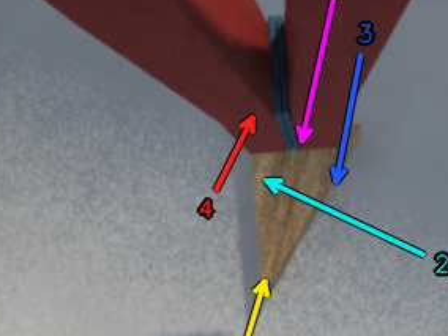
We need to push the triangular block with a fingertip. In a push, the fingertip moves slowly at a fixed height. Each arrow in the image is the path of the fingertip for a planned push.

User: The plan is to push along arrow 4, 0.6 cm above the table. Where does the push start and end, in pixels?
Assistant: From (216, 189) to (252, 117)

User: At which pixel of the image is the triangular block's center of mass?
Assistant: (292, 177)

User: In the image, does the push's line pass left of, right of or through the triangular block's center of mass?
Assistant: Left of it

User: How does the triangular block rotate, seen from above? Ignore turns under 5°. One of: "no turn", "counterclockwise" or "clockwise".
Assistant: clockwise
